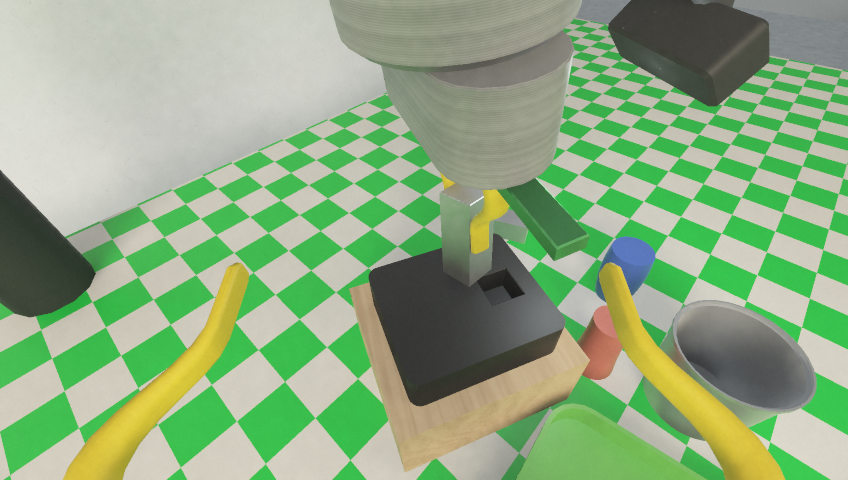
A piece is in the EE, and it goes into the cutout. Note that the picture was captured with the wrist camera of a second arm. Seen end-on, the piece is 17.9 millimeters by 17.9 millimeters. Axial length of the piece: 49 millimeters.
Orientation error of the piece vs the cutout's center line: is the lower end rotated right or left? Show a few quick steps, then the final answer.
Lower end at (467, 270)
30 mm back along its center line: (467, 224)
If it were straight, that would be at (470, 229)
The difference has a component of 4.5 px left
At about 2.11 px/mm, that's 4.5 / 2.11 = 2.1 mm
Its top leans asin(2.1 / 30) = 4° that way, so its lower end points right
Answer: right
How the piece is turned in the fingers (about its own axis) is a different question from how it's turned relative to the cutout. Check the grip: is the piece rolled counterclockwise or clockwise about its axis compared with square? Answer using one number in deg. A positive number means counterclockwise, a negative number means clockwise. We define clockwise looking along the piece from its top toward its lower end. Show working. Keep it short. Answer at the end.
Across its lower end, its midline runs from (454, 263) to (480, 278)
Square in the fingers, that would run from (459, 260) to (475, 281)
So it's rolled about 23° counterclockwise
Answer: 23
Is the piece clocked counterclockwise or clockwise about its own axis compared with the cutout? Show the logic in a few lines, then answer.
Across its lower end, its midline runs from (454, 263) to (480, 278)
Matched to the cutout, that would run from (459, 260) to (475, 281)
So it's rolled about 23° counterclockwise
Answer: counterclockwise
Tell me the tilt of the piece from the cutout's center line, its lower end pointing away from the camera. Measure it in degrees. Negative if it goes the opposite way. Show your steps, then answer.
Lower end at (467, 270)
30 mm back along its center line: (467, 224)
If it were straight, that would be at (470, 229)
The difference has a component of 5.0 px away from the camera
At about 1.43 px/mm, that's 5.0 / 1.43 = 3.5 mm
Its top leans asin(3.5 / 30) = 7° that way, so its lower end points towards the camera
Answer: -7
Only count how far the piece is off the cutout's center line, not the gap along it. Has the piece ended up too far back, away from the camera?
Yes
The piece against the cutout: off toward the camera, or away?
away
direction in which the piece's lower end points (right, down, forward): [0.07, 0.79, 0.61]
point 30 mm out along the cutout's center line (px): (507, 245)
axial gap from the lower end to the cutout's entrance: 3.7 mm
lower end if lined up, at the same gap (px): (500, 281)
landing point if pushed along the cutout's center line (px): (466, 275)
